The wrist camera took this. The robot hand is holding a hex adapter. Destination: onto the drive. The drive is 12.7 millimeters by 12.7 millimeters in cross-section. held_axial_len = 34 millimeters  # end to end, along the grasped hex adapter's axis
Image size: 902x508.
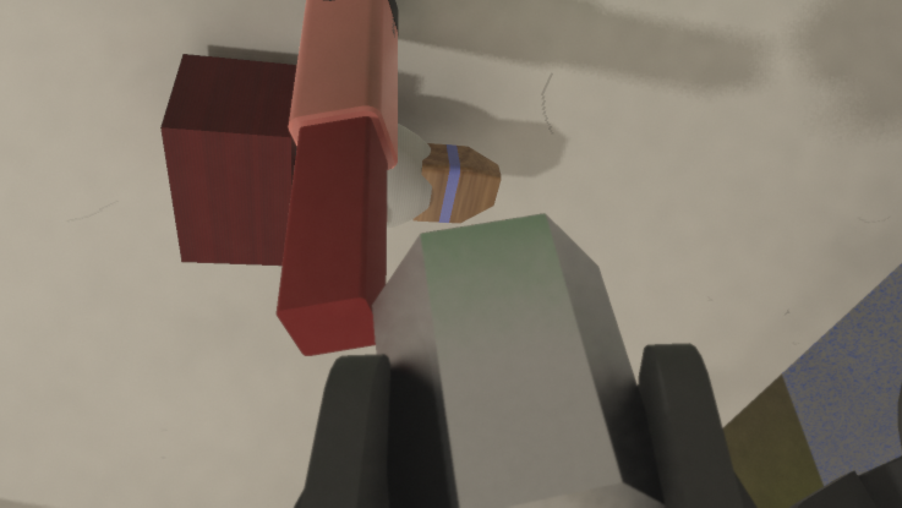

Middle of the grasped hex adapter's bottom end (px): (487, 283)
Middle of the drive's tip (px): (332, 328)
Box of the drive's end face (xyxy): [273, 296, 387, 357]
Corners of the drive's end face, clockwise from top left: (273, 311), (364, 296), (387, 343), (304, 357)
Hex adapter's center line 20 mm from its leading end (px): (515, 419)
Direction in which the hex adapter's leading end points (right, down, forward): [-0.21, -0.73, 0.65]
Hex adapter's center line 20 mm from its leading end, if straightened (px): (500, 419)
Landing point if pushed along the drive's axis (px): (486, 274)

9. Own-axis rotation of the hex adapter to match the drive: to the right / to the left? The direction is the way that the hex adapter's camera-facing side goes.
Left

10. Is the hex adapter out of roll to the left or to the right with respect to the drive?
Right

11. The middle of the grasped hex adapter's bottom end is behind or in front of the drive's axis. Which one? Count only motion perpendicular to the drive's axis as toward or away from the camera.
In front

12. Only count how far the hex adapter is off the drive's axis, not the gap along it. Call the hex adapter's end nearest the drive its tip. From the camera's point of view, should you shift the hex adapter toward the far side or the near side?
The far side

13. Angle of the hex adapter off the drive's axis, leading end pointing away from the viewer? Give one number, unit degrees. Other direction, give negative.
-0.9

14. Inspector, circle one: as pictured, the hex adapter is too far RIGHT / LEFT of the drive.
Right

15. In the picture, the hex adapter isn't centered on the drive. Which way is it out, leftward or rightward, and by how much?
Rightward, 21.6 mm

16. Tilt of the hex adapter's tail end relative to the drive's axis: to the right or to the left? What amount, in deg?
Right, 5.2°

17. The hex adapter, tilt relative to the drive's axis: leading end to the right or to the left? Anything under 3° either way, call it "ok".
Left
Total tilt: 5.3°
